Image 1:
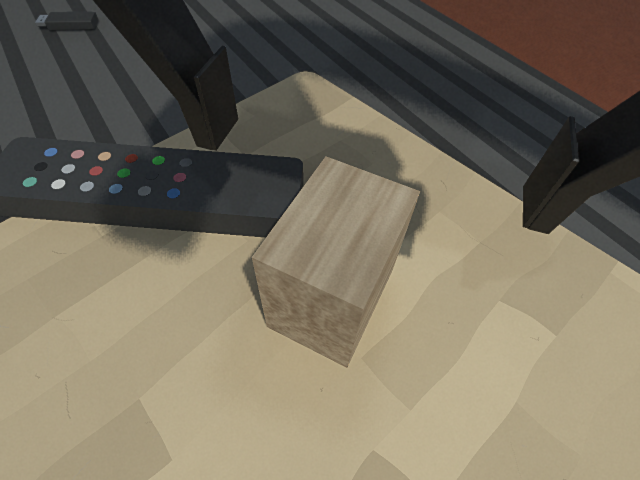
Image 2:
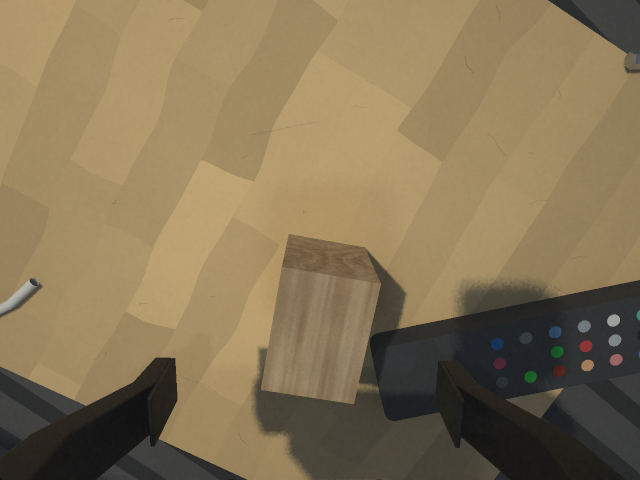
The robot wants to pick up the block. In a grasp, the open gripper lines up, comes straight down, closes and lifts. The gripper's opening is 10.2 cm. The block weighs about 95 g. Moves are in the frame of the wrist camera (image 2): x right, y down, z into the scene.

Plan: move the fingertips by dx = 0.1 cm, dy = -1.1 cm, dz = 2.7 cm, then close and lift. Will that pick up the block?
Yes

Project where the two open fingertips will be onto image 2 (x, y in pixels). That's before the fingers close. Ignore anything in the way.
(197, 336) and (423, 338)

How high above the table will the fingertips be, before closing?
5.7 cm
